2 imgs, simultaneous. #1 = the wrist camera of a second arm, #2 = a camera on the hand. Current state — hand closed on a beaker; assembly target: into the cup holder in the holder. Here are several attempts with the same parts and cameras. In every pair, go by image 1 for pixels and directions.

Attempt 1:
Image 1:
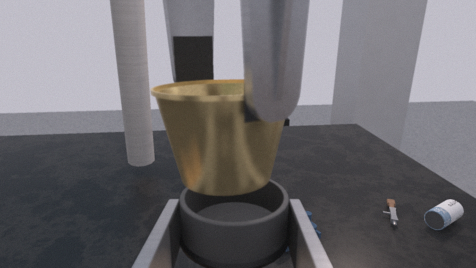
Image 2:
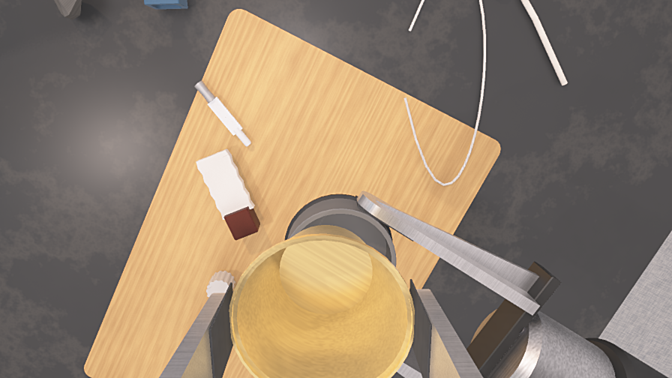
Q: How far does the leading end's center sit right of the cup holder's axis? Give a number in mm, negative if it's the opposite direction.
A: -3.9

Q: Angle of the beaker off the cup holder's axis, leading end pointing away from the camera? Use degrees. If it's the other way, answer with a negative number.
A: -2

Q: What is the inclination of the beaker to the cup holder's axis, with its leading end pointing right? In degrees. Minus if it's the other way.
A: 1
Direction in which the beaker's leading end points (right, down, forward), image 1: [0.02, 0.96, 0.26]

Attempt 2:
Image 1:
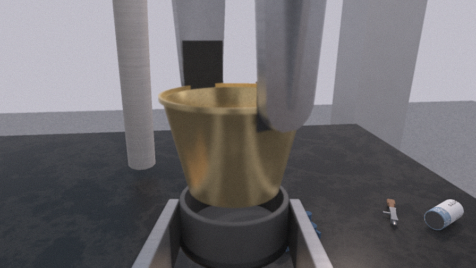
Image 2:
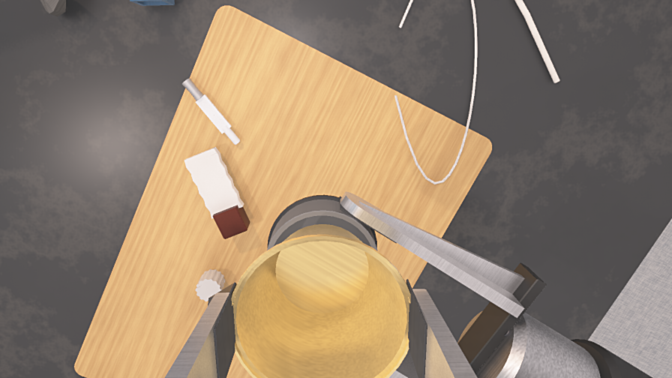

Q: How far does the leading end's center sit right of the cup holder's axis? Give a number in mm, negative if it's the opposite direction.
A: 0.0

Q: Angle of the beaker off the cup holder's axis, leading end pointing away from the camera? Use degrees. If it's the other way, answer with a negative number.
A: 0

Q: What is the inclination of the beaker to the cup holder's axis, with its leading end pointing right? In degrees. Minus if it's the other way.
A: 0
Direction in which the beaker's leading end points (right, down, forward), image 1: [0.00, 0.96, 0.29]

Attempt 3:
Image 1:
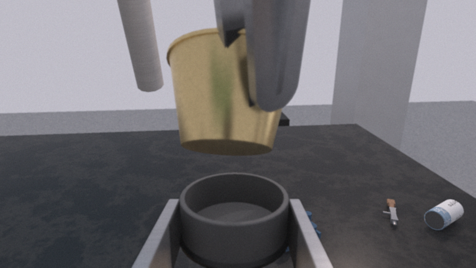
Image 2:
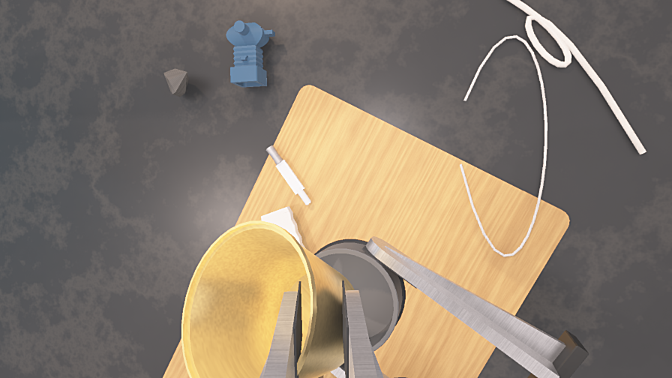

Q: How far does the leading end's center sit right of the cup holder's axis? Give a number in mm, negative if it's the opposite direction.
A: -3.6

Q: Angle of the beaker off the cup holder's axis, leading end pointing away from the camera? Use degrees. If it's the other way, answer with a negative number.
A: -30

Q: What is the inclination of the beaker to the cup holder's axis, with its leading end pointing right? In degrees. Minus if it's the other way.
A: -3
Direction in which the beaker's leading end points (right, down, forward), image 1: [-0.05, 0.97, -0.22]

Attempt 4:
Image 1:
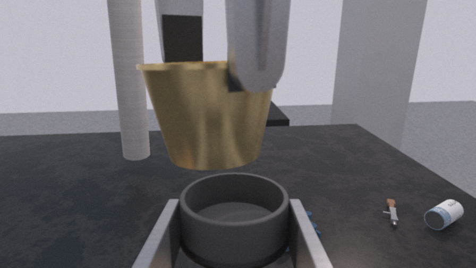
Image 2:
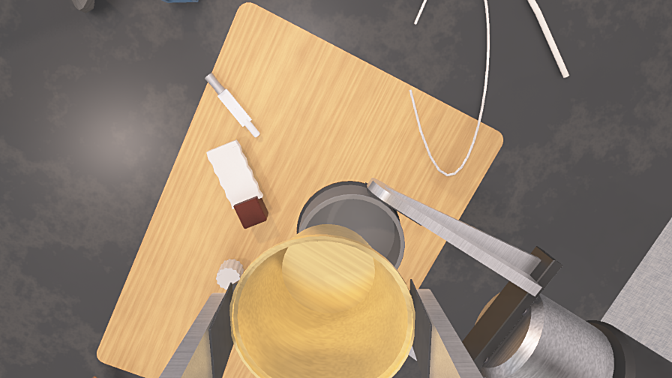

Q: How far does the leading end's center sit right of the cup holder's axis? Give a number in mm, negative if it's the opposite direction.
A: -9.3

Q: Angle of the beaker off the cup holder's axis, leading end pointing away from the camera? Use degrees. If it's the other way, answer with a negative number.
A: -3

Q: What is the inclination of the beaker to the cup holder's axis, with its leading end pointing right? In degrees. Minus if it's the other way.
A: 2
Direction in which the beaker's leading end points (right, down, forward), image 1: [0.03, 0.97, 0.24]

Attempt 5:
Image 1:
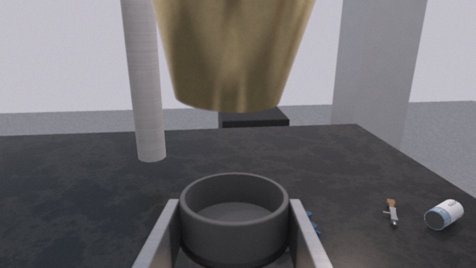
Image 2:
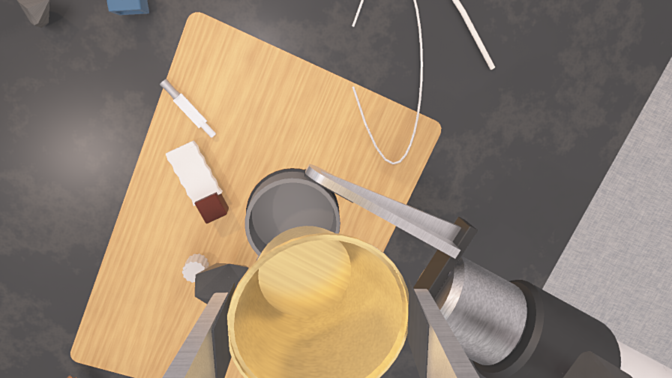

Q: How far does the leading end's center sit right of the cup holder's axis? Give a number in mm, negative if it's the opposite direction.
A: -2.8

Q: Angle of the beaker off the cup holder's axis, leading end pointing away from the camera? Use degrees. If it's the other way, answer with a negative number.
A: 5

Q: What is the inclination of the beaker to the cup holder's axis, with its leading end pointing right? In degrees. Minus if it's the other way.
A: -4
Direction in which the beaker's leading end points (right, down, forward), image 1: [-0.06, 0.93, 0.37]
